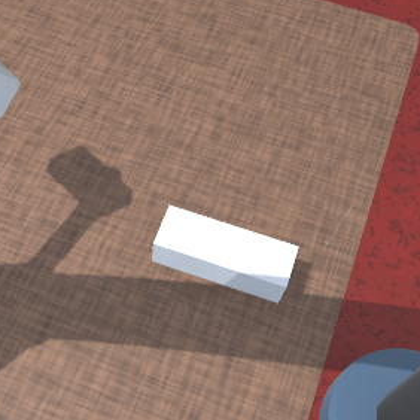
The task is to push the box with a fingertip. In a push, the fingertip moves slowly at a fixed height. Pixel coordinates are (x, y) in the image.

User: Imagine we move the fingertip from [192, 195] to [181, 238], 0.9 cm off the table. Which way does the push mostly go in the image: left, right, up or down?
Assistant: down

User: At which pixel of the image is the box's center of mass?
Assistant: [223, 254]

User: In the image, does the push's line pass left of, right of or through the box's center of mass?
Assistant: Left of it

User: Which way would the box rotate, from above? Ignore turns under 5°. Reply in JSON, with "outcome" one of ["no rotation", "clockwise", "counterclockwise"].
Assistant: {"outcome": "counterclockwise"}
